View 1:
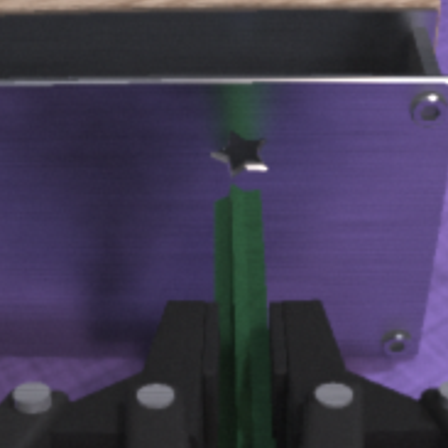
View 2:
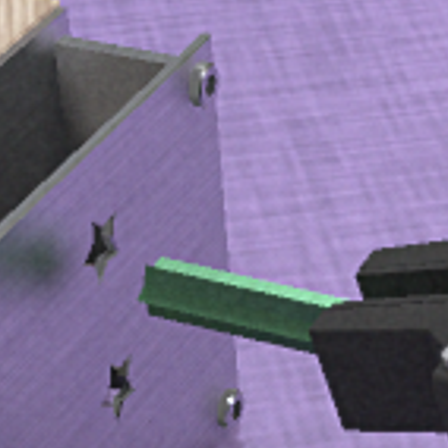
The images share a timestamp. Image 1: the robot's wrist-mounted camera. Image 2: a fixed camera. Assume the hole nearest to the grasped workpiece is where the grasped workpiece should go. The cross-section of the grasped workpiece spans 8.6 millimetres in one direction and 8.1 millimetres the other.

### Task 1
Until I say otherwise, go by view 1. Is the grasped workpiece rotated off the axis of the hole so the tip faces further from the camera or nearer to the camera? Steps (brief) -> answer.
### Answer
If it were straight, the grasped workpiece would be seen about 39° from end-on
It's seen about 41° from end-on
Its rear end leans 41 - 39 = 2° further from the camera, so its tip points nearer to the camera
Answer: nearer

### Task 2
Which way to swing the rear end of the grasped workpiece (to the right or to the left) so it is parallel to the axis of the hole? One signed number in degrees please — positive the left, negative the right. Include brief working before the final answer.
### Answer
Tip at [239, 201]
30 mm back along its center line: [244, 332]
If it were straight, that would be at [239, 327]
The difference has a component of 4.1 px to the right
At about 6.59 px/mm, that's 4.1 / 6.59 = 0.6 mm
Its rear end leans asin(0.6 / 30) = 1° that way, so its tip points to the left
Answer: 1

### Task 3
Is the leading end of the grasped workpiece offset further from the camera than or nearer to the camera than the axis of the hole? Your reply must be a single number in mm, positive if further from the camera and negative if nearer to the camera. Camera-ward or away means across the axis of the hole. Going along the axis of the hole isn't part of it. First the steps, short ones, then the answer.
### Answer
View 1: tip at [239, 201], hole at [241, 154]
View 2: tip at [150, 285], hole at [102, 247]
Let g be the gap along the axis, d the offset away from view 1's camera, and s the offset to the right in view 1
s ≈ -0.3 mm
In view 1 it looks 8.1 mm out along the axis: 0.6 g + 0.8 d = 8.1
In view 2 it looks 7.8 mm out along the axis: 0.89 g + 0.26 d + 0.37 s = 7.8
Solving: g = 7.6 mm, d = 4.4 mm
Answer: 4.4
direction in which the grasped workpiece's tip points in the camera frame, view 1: [-0.02, -0.64, 0.77]
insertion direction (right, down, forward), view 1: [0.00, -0.61, 0.79]
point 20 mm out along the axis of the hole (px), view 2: [227, 273]
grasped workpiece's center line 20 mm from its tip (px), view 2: [278, 314]
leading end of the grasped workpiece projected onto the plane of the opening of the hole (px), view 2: [104, 275]
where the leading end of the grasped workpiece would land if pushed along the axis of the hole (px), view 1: [239, 174]

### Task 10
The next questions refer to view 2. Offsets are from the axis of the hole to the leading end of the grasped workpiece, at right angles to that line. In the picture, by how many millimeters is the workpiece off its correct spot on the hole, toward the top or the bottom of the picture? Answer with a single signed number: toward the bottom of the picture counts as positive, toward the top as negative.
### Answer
+3.9 mm

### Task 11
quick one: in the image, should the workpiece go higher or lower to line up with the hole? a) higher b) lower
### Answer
a
